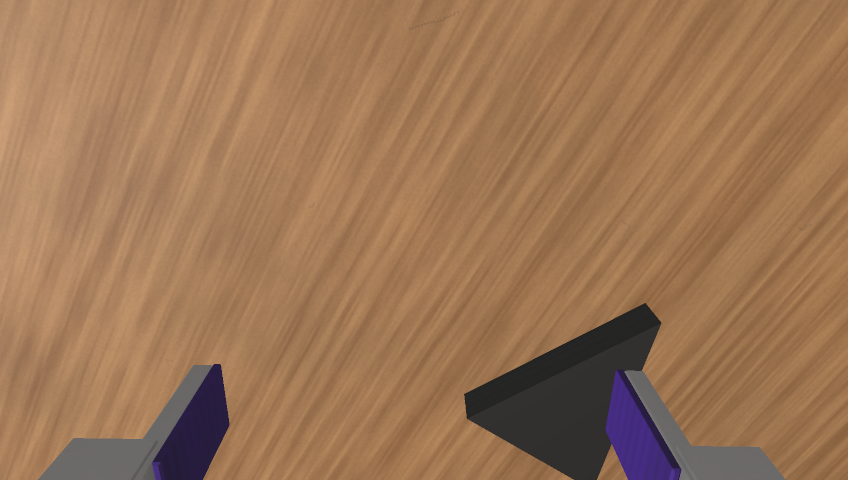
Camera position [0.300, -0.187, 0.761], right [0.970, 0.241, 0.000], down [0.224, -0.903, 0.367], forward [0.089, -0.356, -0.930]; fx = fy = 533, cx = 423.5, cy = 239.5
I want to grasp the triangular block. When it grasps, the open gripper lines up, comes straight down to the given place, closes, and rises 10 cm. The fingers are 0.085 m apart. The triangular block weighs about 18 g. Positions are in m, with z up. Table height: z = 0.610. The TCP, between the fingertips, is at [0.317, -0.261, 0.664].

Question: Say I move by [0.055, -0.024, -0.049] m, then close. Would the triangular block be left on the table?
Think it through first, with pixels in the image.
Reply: Open fingertips: [437, 391] and [693, 395]
Their height above the table: 0.005 m
Way in: clear.
The fingers overlap it by 0.007 m from their tips.
Width at the pads: 0.051 m
Once gripped, the pads press on it about 5° from head-on.
Weight: about 18 g
Center of mass: [567, 401], 0.007 m horizontally from the middle of where it's gripped
The pads can hold that.
Answer: No.

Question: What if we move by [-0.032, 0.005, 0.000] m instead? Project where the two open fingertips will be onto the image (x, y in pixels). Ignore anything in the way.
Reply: [78, 346] and [478, 352]

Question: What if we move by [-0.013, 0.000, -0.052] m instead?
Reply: [243, 279] and [517, 283]

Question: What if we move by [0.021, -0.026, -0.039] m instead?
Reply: [329, 393] and [602, 397]

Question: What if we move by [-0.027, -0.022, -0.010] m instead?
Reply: [122, 418] and [463, 422]

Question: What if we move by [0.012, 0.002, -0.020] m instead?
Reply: [302, 347] and [633, 352]

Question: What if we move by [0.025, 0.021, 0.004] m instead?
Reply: [353, 349] and [768, 355]

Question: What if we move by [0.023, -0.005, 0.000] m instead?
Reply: [326, 433] and [697, 438]

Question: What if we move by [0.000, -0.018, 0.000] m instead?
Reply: [217, 456] and [581, 461]
